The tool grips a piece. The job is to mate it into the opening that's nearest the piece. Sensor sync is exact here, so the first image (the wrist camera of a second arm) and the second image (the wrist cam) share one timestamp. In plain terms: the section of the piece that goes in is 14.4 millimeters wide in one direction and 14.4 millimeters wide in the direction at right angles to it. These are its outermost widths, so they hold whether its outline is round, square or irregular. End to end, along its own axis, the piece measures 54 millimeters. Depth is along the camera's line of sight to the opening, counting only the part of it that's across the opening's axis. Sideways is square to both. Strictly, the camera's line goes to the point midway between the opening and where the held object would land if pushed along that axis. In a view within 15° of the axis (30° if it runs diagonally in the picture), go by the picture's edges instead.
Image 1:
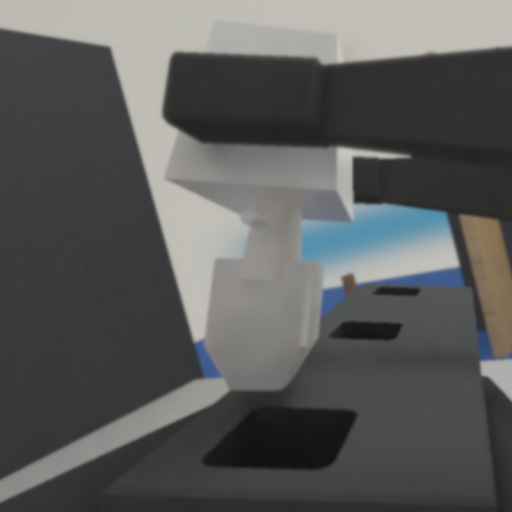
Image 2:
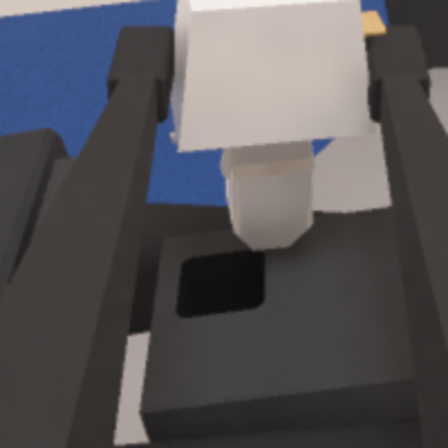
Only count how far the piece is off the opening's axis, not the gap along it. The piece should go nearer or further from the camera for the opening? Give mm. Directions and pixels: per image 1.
Nearer, 12 mm.
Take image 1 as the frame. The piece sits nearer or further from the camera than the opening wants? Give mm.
Further, 12 mm.
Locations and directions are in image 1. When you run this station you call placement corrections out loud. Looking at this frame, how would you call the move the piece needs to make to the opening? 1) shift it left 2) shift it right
2
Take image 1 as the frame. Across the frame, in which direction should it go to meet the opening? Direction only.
right
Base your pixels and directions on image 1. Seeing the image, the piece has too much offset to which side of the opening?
The left
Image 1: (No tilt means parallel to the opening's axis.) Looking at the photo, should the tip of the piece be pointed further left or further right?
It should be pointed further right.
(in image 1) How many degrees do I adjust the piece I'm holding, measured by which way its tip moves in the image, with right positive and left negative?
4°
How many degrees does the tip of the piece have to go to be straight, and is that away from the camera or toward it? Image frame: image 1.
10°, away from the camera
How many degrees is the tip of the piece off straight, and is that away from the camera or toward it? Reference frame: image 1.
10°, toward the camera
